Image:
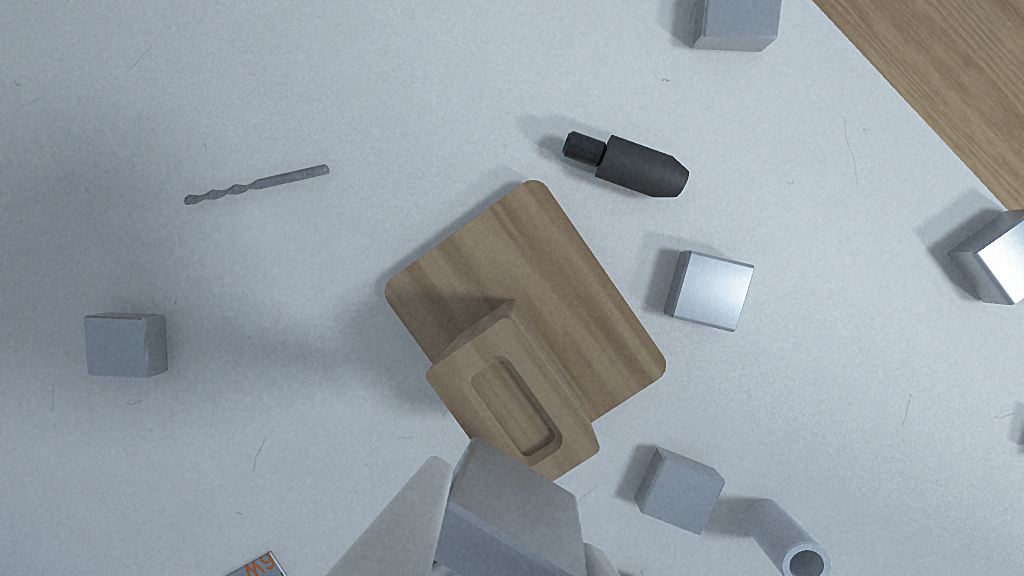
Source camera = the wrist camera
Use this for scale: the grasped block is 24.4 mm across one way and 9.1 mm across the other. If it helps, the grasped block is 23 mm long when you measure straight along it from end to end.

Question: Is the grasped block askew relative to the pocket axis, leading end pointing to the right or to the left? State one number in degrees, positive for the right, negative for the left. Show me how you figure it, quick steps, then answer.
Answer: Leading end at (515,482)
20 mm back along its center line: (506,555)
If it were straight, that would be at (511,563)
The difference has a component of 5.6 px to the left
At about 6.66 px/mm, that's 5.6 / 6.66 = 0.8 mm
Its back end leans asin(0.8 / 20) = 2° that way, so its leading end points to the right
Final answer: 2
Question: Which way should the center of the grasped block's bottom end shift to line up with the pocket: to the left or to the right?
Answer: Left
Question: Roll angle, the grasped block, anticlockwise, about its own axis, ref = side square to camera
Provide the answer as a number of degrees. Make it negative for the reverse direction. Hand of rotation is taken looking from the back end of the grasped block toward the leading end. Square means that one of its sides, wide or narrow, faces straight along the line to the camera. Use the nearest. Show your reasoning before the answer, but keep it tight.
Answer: Across its leading end, its midline runs from (467,453) to (564,512)
Square to the camera, that would run from (460,473) to (571,491)
So it's rolled about 23° clockwise
Final answer: -23
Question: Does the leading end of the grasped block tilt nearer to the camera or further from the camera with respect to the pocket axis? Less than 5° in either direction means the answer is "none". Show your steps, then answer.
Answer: Leading end at (515,482)
20 mm back along its center line: (506,555)
If it were straight, that would be at (511,563)
The difference has a component of 6.5 px nearer to the camera
At about 6.19 px/mm, that's 6.5 / 6.19 = 1.1 mm
Its back end leans asin(1.1 / 20) = 3° that way, so its leading end points further from the camera
Final answer: none
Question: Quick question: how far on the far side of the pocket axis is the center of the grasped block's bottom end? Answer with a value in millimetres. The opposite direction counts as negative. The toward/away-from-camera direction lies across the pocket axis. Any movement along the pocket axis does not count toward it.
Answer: 6.6
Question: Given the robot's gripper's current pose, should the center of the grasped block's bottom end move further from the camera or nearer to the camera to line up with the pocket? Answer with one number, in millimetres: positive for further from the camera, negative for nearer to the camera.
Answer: -6.6
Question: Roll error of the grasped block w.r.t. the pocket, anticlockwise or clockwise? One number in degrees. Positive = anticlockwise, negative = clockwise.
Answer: 25
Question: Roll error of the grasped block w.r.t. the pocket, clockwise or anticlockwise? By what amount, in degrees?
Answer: 25° anticlockwise
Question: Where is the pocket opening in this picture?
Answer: (512,411)
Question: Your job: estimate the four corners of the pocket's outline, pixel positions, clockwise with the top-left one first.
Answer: (466,382), (499,359), (558,441), (524,463)
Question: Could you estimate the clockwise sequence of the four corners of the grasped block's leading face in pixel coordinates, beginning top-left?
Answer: (476,437), (574,496), (555,527), (458,468)
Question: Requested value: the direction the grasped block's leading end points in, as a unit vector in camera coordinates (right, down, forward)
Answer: [0.08, -0.03, 1.00]
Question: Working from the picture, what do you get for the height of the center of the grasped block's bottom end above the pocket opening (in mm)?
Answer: 18.8
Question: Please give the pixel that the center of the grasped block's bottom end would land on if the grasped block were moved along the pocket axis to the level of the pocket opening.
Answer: (517,437)
